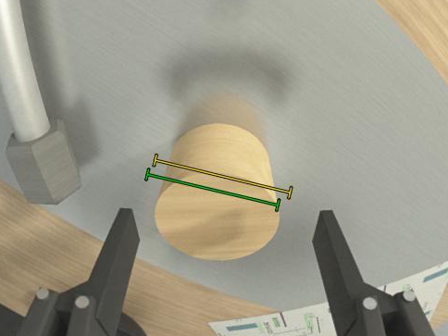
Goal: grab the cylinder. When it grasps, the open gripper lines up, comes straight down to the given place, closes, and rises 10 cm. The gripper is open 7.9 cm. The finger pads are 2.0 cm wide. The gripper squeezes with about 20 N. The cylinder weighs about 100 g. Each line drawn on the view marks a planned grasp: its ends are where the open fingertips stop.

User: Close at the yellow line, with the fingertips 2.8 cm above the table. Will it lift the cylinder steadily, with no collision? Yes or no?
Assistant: Yes
